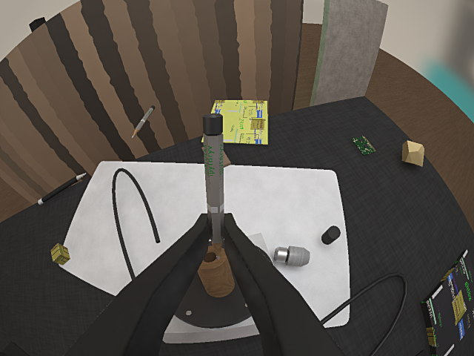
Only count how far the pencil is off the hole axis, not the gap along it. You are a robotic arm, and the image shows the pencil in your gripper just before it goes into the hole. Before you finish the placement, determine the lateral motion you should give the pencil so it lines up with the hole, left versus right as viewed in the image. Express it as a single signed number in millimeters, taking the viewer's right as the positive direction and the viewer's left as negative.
-5.3 mm
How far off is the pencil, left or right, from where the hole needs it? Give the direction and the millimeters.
5.3 mm right
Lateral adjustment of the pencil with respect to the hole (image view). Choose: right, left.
Left
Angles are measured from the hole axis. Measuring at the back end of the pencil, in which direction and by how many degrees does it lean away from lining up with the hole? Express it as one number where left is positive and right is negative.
-9°
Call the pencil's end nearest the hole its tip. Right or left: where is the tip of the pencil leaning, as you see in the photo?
left
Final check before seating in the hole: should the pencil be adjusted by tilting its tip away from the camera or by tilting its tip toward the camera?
It should be adjusted by tilting its tip 7° toward the camera.
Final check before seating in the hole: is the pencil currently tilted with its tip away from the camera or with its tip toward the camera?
It is tilted with its tip 7° away from the camera.
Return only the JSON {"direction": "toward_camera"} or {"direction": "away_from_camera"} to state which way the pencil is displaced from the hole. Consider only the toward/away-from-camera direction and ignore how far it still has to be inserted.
{"direction": "toward_camera"}
